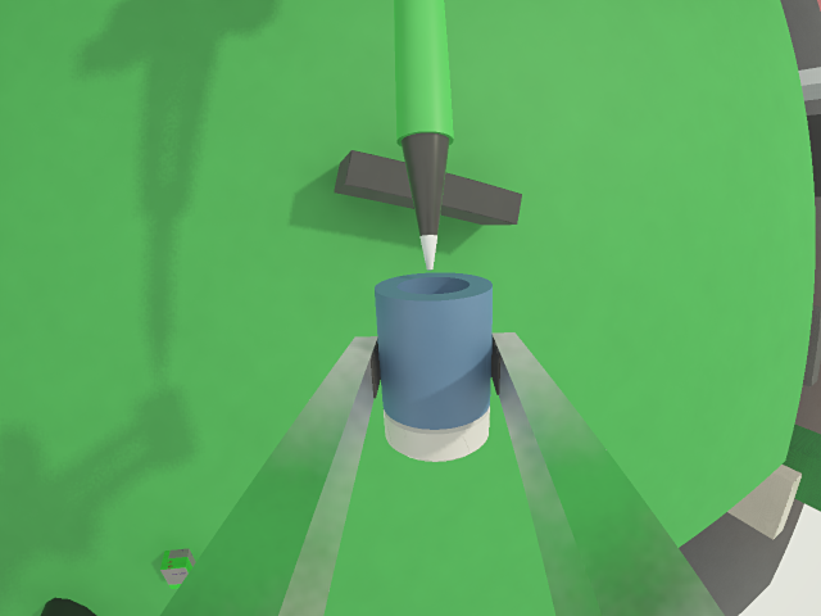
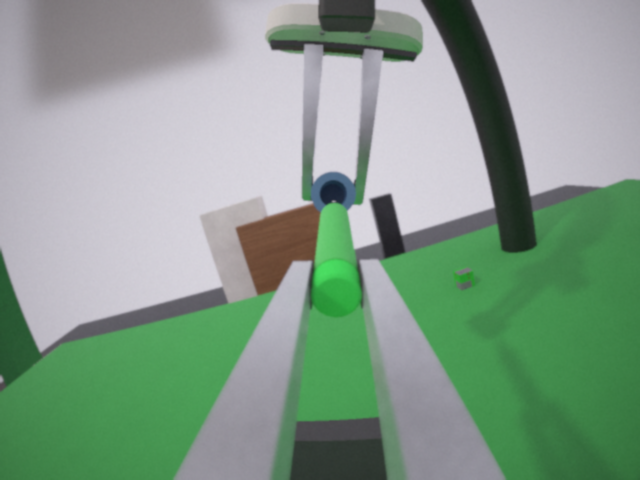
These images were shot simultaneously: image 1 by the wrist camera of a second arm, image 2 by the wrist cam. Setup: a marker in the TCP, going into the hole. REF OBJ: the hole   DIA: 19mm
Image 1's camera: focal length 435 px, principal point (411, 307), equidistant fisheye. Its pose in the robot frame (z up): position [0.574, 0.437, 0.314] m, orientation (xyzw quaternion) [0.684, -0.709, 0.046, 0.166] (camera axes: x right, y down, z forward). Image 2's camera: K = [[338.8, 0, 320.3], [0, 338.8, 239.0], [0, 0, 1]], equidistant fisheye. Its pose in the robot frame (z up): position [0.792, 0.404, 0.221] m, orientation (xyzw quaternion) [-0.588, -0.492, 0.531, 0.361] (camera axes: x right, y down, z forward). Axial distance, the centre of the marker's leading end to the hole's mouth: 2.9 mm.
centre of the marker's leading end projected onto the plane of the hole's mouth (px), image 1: (430, 280)
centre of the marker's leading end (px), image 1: (429, 269)
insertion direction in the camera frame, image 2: [0.01, -0.08, 1.00]

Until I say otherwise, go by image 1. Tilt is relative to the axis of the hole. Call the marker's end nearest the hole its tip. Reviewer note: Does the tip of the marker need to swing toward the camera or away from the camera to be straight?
The tip needs to swing 15° away from the camera.

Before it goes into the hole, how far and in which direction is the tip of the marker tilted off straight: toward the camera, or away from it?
15° toward the camera

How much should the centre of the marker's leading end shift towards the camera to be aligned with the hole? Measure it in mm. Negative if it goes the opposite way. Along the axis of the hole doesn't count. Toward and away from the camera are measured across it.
5.7

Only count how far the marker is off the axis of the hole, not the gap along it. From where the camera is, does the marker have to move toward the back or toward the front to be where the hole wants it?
front
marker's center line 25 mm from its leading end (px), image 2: (334, 211)
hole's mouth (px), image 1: (433, 284)
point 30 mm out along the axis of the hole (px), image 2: (334, 191)
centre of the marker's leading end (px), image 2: (334, 201)
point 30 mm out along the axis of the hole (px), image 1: (429, 168)
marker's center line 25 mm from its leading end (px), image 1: (426, 180)
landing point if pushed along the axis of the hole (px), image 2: (334, 202)
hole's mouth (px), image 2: (333, 193)

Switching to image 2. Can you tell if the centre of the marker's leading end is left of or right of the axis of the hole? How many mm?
0.4 mm right
